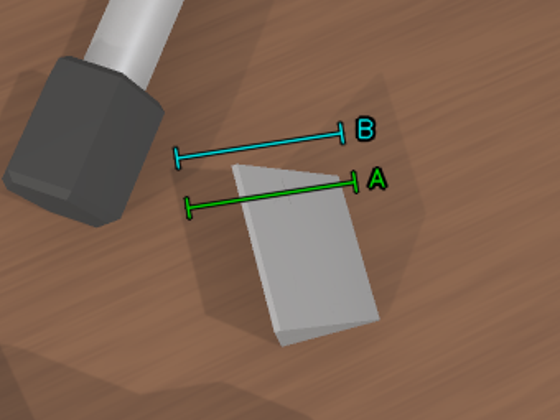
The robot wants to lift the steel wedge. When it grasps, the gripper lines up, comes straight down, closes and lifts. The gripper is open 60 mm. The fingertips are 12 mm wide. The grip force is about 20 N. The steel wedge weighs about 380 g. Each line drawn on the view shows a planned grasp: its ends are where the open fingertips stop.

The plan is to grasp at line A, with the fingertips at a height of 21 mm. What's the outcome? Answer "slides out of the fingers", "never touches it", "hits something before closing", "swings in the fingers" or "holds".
swings in the fingers
